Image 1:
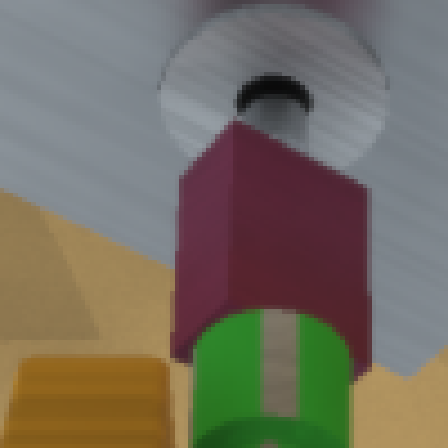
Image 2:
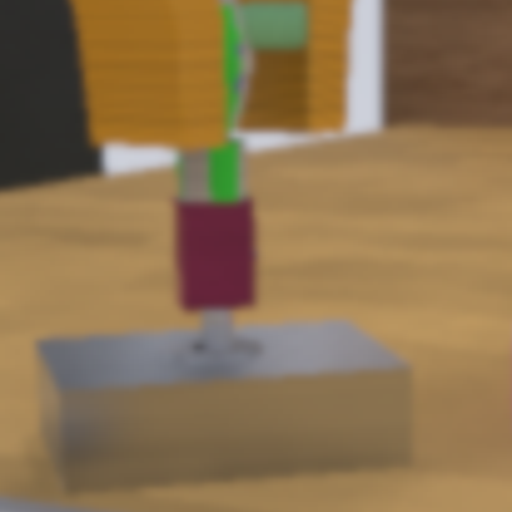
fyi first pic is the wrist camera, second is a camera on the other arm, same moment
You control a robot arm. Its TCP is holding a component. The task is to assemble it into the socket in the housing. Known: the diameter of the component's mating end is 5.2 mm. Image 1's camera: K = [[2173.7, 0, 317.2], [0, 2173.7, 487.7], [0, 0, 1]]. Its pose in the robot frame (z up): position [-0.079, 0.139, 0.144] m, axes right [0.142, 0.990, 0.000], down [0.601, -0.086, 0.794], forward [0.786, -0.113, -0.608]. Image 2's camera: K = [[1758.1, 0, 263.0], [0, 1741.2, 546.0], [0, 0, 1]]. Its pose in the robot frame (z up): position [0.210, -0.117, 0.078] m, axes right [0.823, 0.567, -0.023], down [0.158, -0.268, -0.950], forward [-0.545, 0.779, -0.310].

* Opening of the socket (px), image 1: [274, 103]
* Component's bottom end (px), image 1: [275, 119]
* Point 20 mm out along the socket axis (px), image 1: [270, 294]
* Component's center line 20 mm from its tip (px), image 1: [272, 310]
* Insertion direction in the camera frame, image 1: [0.00, -0.79, 0.61]
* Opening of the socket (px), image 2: [211, 346]
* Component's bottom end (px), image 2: [217, 346]
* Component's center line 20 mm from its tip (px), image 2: [214, 228]
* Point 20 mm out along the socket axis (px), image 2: [207, 228]
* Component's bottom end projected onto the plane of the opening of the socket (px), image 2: [217, 347]
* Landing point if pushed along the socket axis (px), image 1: [275, 117]
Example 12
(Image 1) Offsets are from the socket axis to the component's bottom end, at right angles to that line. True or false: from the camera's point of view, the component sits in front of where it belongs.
False
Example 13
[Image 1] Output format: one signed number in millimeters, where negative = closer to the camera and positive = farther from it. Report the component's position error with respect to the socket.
1.5
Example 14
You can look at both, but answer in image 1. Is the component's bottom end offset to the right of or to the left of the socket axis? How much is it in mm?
0.1 mm right
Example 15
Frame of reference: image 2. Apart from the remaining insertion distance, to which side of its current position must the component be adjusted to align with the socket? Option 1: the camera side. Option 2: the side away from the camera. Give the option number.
2
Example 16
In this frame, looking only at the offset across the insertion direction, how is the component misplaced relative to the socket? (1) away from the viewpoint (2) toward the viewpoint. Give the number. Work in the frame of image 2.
2
